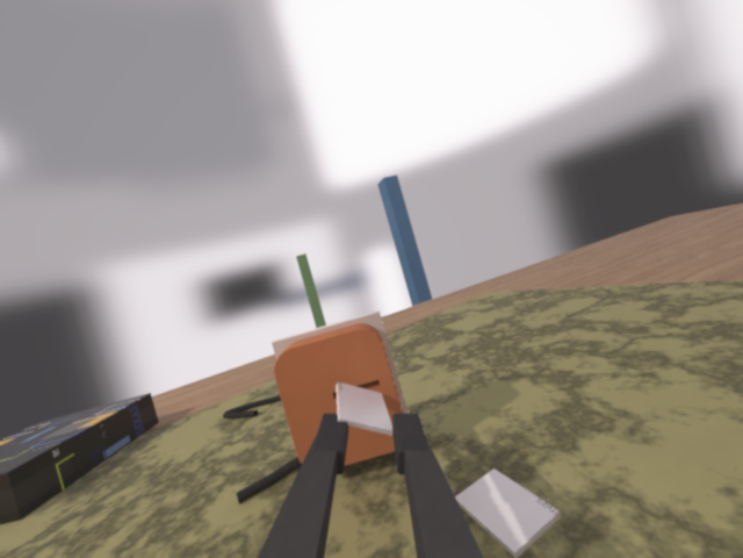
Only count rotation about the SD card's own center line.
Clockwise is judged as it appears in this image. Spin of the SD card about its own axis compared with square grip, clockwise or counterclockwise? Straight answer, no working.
Clockwise
